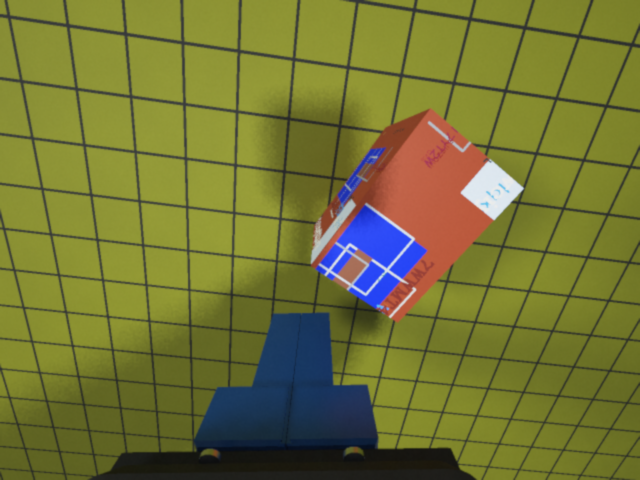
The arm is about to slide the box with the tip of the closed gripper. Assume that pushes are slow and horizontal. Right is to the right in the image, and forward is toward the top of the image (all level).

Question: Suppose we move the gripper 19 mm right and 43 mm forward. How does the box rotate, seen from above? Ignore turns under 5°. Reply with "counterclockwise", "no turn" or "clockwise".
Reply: clockwise

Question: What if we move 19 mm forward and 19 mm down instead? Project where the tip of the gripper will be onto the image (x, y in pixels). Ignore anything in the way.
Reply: (303, 274)

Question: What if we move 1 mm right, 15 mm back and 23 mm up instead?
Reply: (302, 390)
